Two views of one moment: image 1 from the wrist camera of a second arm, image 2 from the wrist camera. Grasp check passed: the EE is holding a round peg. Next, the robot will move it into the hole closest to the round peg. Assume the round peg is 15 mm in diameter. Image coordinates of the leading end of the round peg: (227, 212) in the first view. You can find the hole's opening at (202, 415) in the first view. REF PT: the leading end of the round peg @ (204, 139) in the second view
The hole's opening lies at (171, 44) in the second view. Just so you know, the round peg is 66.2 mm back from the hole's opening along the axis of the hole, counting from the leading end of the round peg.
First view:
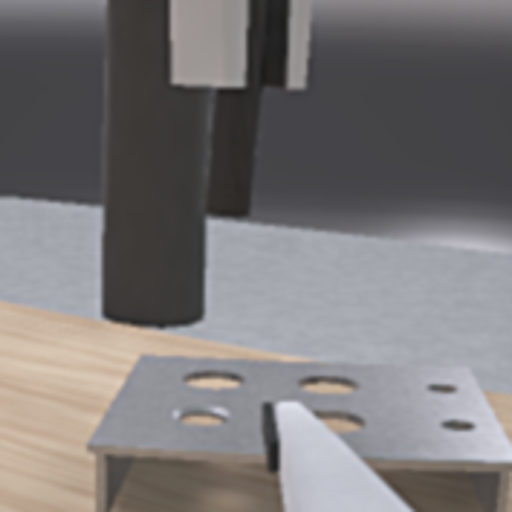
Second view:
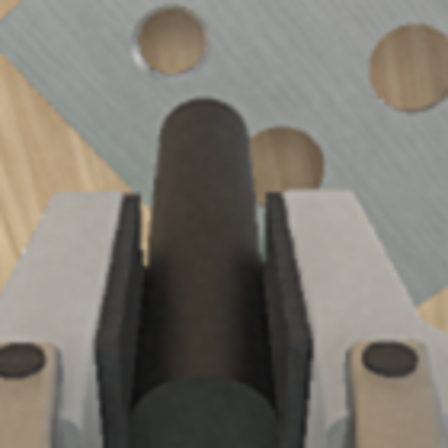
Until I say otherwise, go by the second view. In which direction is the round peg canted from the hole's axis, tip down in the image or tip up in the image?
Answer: up
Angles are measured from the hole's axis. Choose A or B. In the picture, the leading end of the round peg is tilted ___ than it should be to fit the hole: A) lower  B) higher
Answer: B
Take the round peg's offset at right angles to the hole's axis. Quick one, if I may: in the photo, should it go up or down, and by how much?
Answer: Up, 1.5 mm
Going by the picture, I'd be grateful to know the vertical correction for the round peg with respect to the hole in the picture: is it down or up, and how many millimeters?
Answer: Up, 1.5 mm
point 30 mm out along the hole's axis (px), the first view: (204, 326)
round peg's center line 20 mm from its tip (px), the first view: (233, 150)
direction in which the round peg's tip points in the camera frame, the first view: [-0.09, 0.96, 0.25]
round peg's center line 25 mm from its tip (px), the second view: (203, 212)
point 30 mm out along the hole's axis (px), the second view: (166, 75)
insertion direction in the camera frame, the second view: [0.01, -0.48, 0.88]
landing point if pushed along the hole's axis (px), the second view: (203, 50)
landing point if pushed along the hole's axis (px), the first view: (221, 411)
